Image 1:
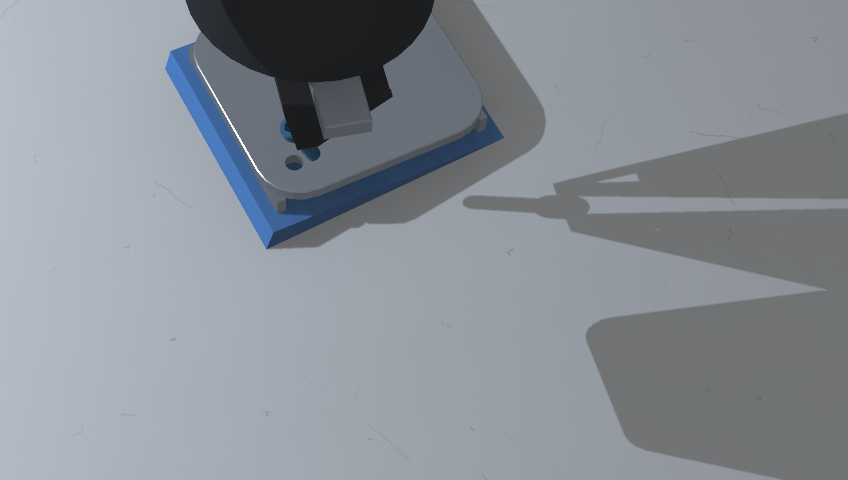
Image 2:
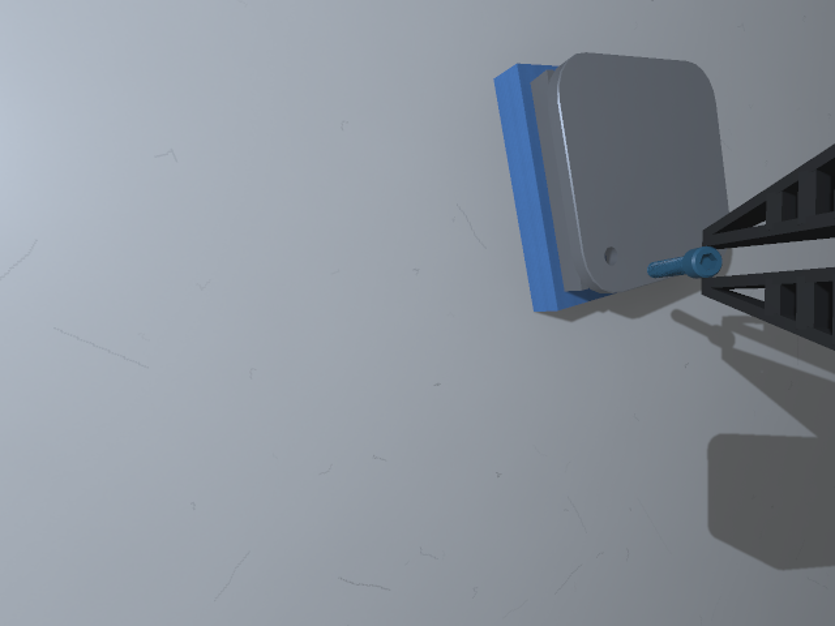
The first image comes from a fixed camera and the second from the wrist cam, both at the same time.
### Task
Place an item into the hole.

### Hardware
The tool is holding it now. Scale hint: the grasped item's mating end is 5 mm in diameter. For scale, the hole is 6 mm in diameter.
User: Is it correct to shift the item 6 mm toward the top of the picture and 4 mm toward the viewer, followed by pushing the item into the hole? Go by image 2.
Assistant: No. Tilt the item's rear end 3 degrees toward the bottom of the picture and 23 degrees away from the viewer, pivoting on its leading end. Then make that move, and push it straight in.
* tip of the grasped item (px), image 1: (313, 154)
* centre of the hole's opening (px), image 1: (294, 162)
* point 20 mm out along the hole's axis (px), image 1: (295, 128)
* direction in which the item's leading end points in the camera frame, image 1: [0.30, 0.39, 0.87]
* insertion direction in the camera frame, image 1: [-0.08, 0.51, 0.86]
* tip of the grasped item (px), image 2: (654, 270)
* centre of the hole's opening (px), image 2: (611, 256)
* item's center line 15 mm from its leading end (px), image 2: (692, 264)
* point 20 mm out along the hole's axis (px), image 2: (675, 247)
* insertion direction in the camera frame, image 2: [-0.42, 0.00, 0.91]
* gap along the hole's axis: 11 mm
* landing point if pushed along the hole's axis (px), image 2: (621, 273)
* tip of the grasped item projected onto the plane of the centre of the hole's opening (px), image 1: (312, 173)
